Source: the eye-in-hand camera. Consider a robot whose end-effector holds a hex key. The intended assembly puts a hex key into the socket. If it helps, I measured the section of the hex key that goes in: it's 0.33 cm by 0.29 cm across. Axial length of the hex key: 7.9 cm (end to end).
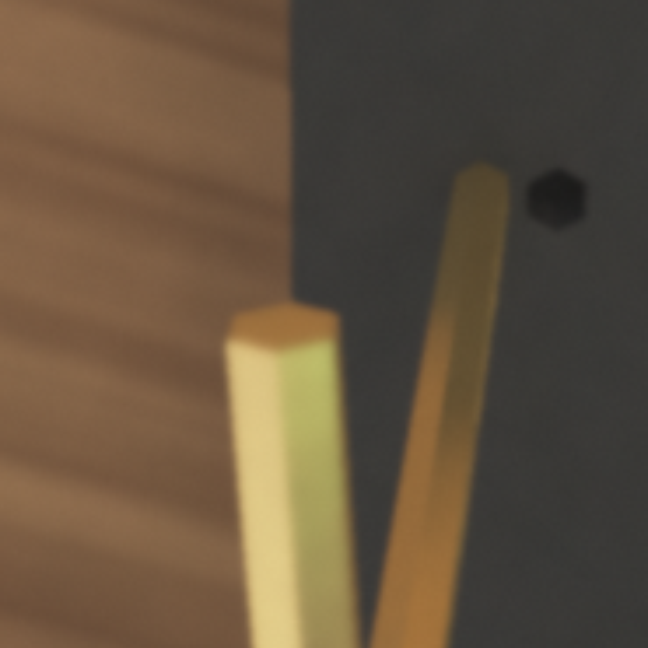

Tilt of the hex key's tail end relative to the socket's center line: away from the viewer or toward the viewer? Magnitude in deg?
toward, 2 degrees
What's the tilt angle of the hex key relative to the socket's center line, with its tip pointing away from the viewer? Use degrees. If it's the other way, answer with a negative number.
2
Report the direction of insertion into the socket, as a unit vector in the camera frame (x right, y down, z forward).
[-0.08, -0.55, 0.83]
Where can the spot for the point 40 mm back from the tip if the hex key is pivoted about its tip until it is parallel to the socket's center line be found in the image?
(506, 552)
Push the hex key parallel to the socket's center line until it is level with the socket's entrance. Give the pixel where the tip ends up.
(482, 186)
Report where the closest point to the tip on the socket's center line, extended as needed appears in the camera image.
(557, 201)
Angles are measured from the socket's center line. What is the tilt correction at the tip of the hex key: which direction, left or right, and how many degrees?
Left, 5°
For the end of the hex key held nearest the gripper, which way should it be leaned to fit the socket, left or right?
right
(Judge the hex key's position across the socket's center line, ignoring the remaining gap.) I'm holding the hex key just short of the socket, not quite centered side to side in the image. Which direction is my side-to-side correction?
Rightward.
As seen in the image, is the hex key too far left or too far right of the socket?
Too far left
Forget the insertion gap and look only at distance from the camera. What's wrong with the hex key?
Too close to the camera.
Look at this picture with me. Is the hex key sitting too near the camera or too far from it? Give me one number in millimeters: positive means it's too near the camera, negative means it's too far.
+1 mm
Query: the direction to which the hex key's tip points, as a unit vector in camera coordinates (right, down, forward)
[0.01, -0.53, 0.85]
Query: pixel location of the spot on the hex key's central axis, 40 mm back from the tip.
(428, 534)
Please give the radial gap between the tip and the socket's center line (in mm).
4 mm
